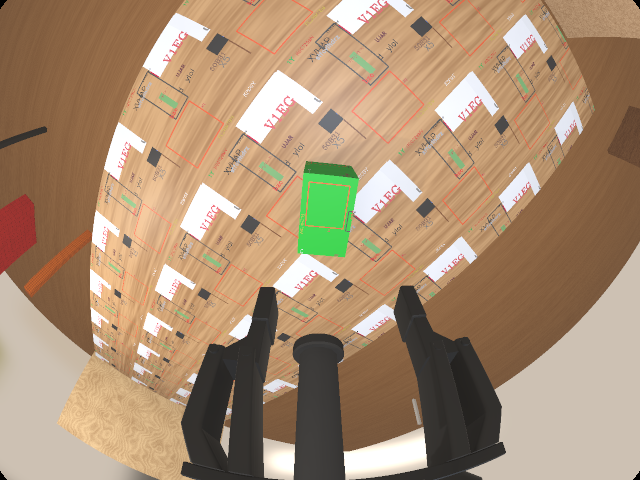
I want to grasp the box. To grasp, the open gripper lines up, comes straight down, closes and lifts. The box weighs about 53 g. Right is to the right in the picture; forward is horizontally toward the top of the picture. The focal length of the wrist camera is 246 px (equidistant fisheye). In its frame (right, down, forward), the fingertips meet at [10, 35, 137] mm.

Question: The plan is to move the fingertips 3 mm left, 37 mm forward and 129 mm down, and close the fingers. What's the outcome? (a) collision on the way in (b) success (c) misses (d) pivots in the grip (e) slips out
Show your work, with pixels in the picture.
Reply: Open fingertips: [290, 177] and [362, 177]
Their height above the table: 30 mm
Way in: clear.
The fingers overlap it by 22 mm from their tips.
Width at the pads: 49 mm
Once gripped, the pads press on it head-on.
Weight: about 53 g
Center of mass: [325, 207], 36 mm horizontally from the middle of where it's gripped
The pads can hold that.
Answer: b
